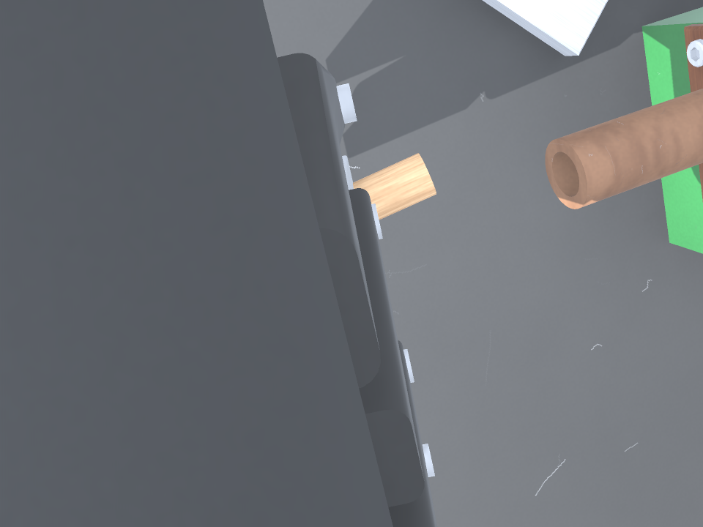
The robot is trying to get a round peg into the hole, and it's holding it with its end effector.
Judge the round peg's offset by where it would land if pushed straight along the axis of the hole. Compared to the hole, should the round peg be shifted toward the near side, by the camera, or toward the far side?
Toward the near side, 1.7 mm.
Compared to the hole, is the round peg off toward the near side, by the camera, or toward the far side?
Toward the far side, 1.7 mm.
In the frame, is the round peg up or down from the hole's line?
It's up from the line in the frame.
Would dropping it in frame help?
Yes
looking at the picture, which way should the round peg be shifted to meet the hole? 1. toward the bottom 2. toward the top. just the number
1
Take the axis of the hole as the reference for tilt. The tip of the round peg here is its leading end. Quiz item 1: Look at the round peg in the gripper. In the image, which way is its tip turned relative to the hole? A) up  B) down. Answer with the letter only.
A
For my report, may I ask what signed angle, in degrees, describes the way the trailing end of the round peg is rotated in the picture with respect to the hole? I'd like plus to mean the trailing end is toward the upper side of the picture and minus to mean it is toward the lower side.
-5.0°
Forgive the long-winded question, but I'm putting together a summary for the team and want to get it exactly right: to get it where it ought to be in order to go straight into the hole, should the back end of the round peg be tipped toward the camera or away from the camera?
Toward
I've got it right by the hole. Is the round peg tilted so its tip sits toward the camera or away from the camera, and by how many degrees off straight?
Tip toward the camera, 15.4°
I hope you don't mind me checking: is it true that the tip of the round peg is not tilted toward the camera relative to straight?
No
